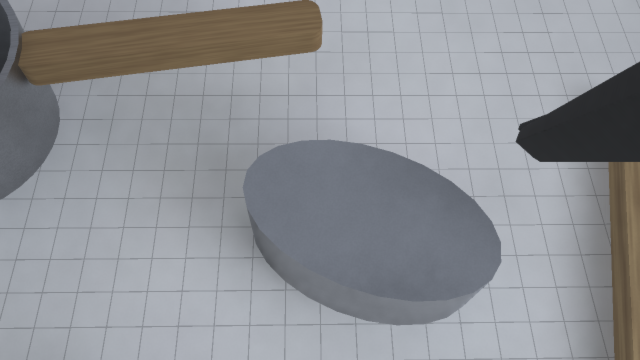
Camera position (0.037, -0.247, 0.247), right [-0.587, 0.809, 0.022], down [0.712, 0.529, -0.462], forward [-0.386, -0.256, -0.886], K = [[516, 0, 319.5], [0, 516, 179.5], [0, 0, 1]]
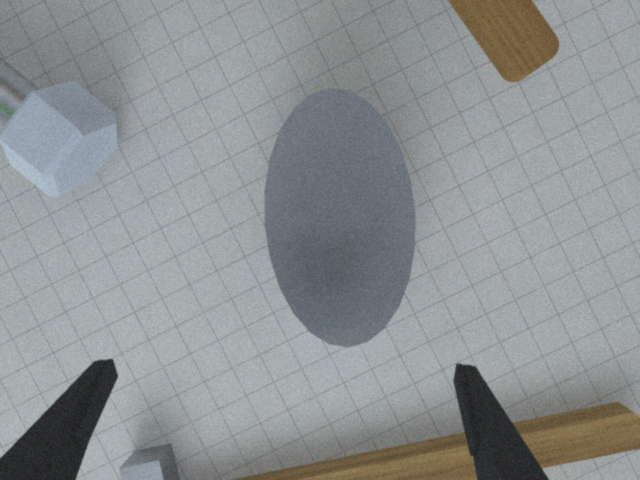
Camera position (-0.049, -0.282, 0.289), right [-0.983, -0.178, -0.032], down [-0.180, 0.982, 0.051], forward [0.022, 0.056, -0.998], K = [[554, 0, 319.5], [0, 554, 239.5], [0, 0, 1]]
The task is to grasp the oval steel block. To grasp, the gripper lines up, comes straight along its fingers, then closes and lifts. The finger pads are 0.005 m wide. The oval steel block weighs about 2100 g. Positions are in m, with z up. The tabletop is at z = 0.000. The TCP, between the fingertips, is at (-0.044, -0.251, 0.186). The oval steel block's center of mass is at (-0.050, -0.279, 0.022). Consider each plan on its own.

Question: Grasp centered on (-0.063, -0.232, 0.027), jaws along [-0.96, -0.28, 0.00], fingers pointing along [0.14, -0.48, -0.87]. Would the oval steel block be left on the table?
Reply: Yes

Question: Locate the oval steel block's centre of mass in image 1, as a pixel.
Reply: (364, 233)

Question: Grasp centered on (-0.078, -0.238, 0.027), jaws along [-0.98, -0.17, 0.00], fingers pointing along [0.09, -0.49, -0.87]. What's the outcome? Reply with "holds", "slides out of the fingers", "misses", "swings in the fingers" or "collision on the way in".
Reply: collision on the way in
